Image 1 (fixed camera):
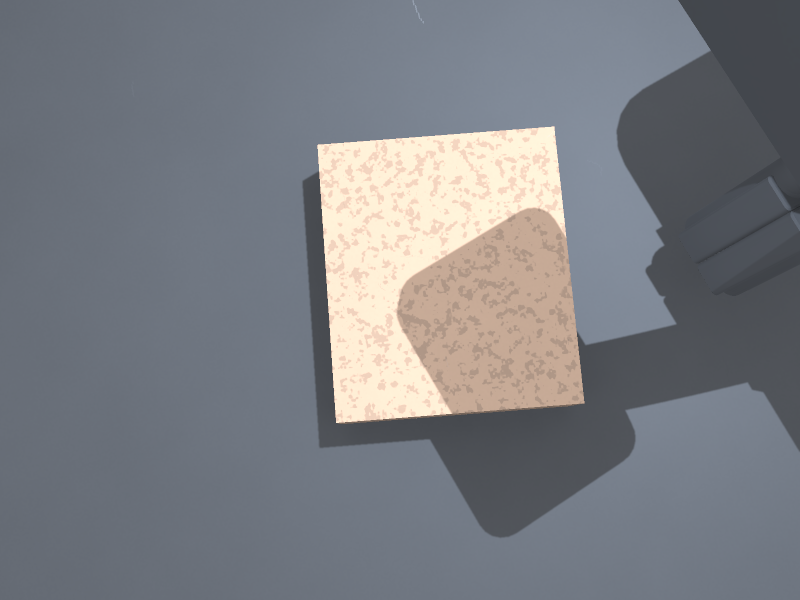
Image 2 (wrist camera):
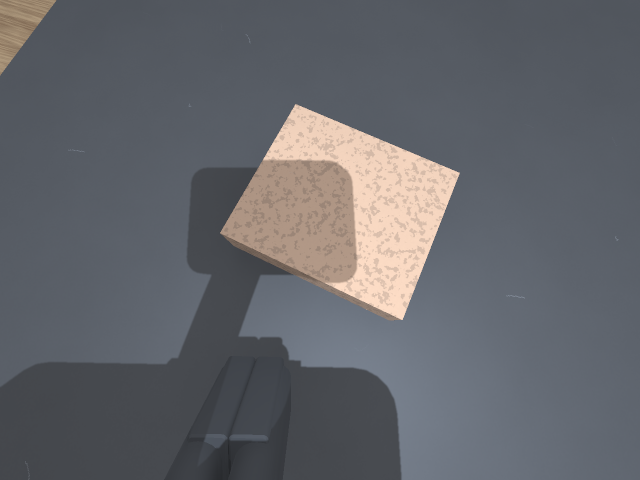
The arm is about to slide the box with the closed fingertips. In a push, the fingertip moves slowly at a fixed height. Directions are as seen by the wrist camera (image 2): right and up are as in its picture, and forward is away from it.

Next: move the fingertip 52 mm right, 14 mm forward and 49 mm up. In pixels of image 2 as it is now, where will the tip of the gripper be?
(395, 247)

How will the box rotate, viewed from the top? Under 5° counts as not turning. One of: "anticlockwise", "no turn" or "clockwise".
anticlockwise

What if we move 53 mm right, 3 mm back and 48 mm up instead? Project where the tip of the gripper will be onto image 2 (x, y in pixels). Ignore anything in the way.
(411, 253)
